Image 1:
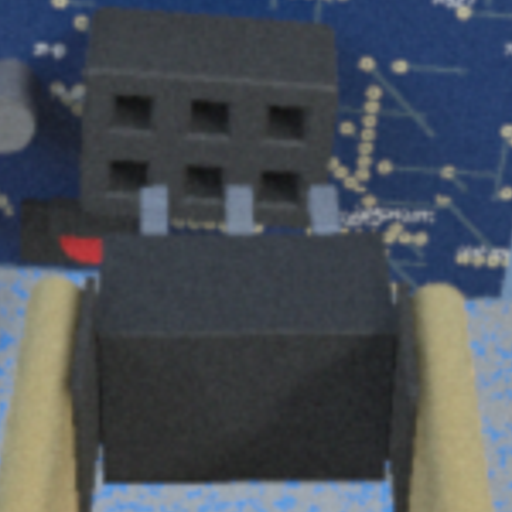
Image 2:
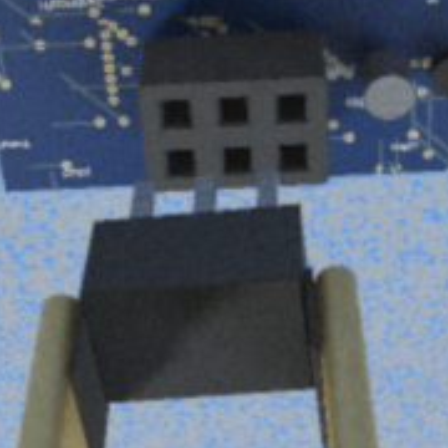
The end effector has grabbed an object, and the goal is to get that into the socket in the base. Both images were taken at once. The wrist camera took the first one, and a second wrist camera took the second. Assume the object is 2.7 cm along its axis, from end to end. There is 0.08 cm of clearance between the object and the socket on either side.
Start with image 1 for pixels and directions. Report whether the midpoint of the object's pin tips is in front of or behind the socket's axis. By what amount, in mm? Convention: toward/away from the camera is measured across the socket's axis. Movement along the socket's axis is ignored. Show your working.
Image 1: leading end at (238, 231), socket at (206, 152)
Image 2: leading end at (210, 209), socket at (235, 136)
Let g be the gap along the axis, d the offset away from image 1's camera, and s the offset to the right in image 1
s ≈ 3.4 mm
In image 1 it looks 7.5 mm out along the axis: 0.54 g + 0.84 d - 0.01 s = 7.5
In image 2 it looks 9.5 mm out along the axis: 0.52 g - 0.85 d + 0.09 s = 9.5
Solving: g = 15.8 mm, d = -1.2 mm
=> In front, 1.2 mm
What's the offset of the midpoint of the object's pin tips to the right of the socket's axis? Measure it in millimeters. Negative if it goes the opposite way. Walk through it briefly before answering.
Leading end at (238, 231), socket at (206, 152)
Gap along the axis ≈ 15.8 mm
Pushed straight in, it lands at (239, 143)
Its miss has a component of 32.7 px to the right
Scale that way ≈ 9.61 px/mm
Offset = 32.7 / 9.61 = 3.4 mm
=> +3.4
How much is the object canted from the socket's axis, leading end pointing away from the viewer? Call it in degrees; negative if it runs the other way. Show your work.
If it were straight, the object would be seen about 35° from end-on
It's seen about 35° from end-on
Its tail end leans 35 - 35 = 0°
=> 0
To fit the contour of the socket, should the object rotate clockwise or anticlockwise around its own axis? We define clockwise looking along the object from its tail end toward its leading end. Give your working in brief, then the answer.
Across its leading end, its midline runs from (143, 231) to (332, 230)
Matched to the socket, that would run from (143, 226) to (332, 236)
So it's rolled about 4° anticlockwise
=> Clockwise
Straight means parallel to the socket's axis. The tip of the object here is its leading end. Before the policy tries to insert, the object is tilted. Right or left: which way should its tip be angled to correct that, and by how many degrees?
Right, 2 degrees
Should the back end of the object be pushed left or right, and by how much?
Left, 2°
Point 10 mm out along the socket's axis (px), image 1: (204, 207)
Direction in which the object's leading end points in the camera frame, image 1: [-0.04, -0.57, 0.82]
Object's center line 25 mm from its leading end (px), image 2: (200, 332)
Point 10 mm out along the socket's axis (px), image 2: (235, 174)
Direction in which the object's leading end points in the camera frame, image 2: [0.04, -0.60, 0.80]
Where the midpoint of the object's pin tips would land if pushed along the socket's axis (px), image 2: (212, 146)
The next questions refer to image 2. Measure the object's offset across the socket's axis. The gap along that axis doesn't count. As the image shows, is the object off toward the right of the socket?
No
